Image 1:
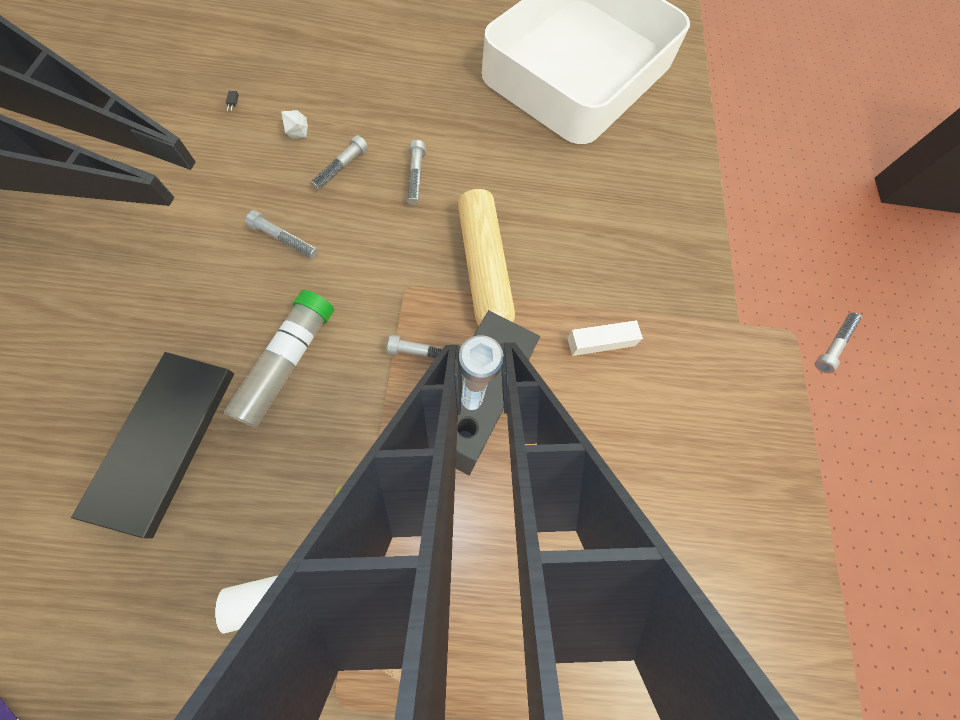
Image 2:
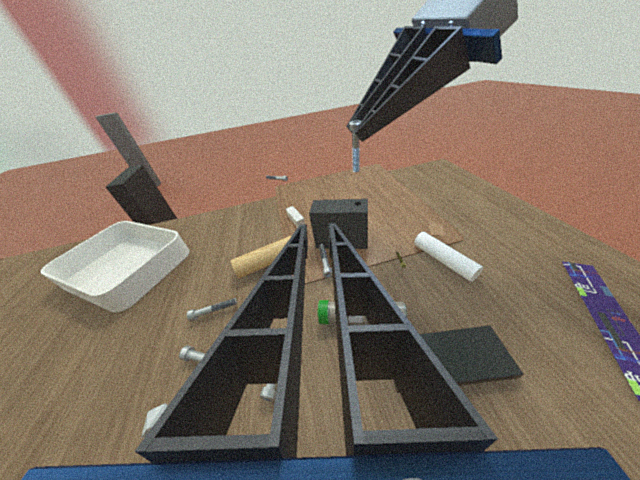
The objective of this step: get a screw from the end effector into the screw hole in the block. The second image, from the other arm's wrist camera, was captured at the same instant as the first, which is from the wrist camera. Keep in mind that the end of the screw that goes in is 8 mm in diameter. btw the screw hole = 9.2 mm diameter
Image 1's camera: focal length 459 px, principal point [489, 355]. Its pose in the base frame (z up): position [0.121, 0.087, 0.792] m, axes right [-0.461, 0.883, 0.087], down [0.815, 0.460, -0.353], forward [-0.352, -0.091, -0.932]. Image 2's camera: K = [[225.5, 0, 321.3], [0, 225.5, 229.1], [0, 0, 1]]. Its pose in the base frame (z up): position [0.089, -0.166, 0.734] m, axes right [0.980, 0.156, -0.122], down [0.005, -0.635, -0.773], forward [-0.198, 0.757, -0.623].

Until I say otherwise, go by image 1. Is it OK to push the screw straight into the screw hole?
No. Move the screw 1.4 mm down in the image. Then push it straight in.
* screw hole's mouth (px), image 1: [467, 427]
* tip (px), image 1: [471, 400]
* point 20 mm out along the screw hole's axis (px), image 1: [469, 417]
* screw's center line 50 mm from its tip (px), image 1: [481, 356]
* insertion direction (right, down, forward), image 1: [-0.09, 0.35, 0.93]
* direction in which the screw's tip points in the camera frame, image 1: [-0.09, 0.34, 0.94]
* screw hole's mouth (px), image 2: [358, 203]
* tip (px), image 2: [356, 170]
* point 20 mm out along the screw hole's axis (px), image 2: [357, 189]
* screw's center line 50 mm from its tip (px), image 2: [355, 123]
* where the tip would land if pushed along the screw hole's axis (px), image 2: [357, 203]
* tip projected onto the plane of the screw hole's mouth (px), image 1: [467, 424]
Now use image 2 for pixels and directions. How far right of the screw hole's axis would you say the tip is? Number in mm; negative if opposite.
-1.2
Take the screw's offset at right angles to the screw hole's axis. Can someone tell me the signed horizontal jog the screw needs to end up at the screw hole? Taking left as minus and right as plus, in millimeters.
+1.2 mm
